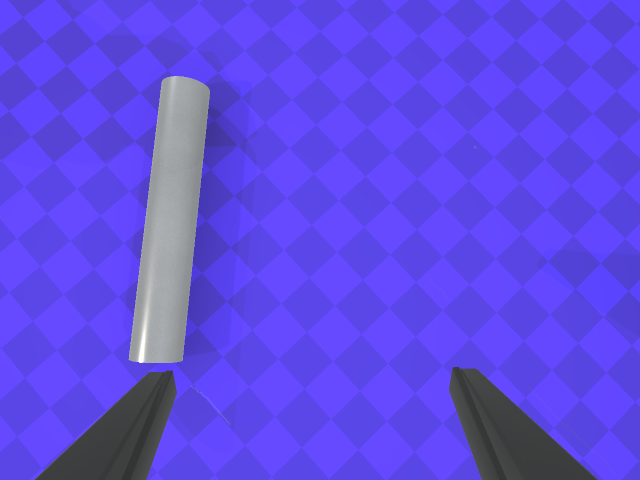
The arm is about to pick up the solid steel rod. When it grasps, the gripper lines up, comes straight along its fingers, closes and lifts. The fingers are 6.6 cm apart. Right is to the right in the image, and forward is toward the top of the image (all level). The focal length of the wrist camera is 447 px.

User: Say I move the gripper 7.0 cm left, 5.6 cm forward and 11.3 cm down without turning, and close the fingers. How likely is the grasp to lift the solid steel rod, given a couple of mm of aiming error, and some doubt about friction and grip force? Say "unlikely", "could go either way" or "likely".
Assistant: likely
